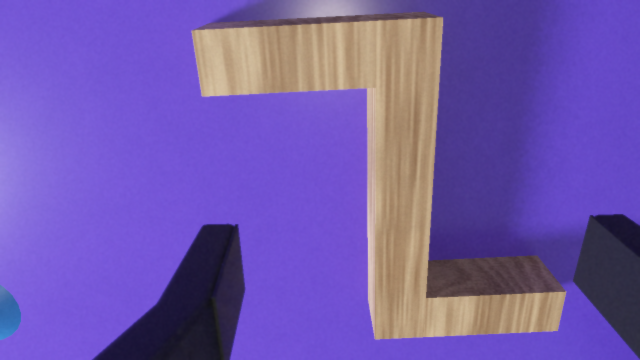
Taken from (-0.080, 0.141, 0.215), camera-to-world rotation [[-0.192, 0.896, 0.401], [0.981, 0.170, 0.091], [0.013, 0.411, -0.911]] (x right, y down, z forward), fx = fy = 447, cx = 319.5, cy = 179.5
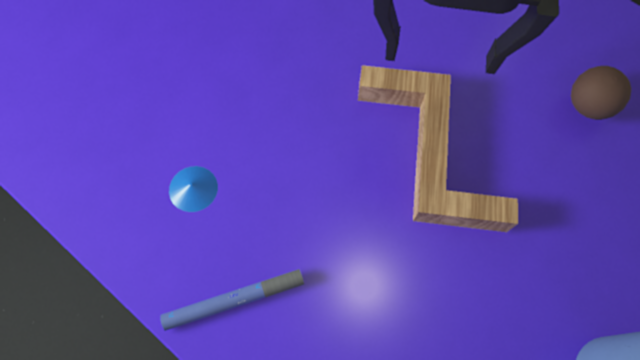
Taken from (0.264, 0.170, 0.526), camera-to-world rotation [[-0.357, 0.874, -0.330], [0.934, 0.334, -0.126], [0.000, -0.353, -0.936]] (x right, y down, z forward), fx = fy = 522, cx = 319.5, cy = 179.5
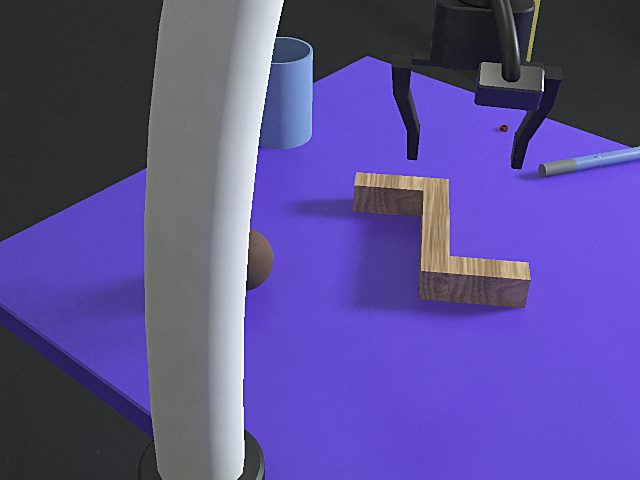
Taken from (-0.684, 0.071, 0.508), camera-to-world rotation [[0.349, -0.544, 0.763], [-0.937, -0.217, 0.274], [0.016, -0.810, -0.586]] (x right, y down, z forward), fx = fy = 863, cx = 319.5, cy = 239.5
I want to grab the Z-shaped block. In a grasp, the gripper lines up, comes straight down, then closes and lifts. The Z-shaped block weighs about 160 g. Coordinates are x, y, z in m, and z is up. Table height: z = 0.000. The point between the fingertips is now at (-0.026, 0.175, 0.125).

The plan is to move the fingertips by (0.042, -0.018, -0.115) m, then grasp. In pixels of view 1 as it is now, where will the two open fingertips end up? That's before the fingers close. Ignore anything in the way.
(230, 191) and (389, 187)

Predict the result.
A finger hits the Z-shaped block on the way in.
